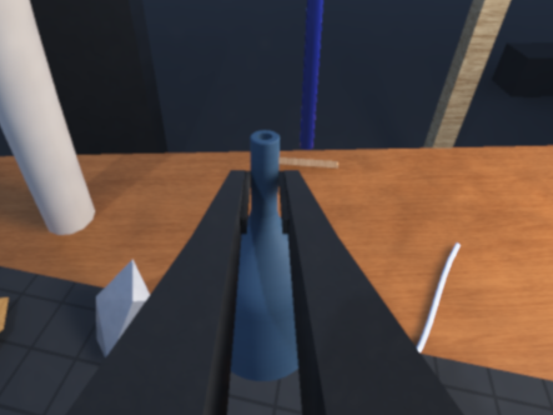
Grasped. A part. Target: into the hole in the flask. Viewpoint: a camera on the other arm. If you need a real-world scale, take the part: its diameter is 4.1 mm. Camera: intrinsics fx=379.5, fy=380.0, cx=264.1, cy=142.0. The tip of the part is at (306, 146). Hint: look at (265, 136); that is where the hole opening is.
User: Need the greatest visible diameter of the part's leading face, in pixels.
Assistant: 13 px
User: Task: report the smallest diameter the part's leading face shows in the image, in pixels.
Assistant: 6 px
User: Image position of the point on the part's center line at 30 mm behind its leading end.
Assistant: (312, 49)
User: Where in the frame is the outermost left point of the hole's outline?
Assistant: (257, 136)
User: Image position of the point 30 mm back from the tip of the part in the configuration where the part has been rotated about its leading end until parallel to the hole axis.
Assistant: (313, 49)
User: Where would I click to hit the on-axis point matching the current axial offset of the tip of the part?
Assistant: (265, 129)
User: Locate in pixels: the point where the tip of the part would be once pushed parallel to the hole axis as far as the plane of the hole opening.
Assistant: (305, 154)
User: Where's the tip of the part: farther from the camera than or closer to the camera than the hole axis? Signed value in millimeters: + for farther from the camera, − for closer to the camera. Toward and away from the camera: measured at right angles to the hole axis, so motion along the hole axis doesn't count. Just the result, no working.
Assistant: -10.8
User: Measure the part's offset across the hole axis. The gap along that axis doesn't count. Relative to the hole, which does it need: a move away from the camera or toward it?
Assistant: away
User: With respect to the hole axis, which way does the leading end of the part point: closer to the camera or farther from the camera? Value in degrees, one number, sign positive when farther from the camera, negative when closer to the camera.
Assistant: 1
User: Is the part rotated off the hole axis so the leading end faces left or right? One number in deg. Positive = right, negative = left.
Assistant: 1
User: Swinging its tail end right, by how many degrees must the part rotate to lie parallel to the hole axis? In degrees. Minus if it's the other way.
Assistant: 1
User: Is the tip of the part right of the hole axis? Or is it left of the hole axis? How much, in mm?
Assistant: right, 13.4 mm
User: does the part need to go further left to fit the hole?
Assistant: yes
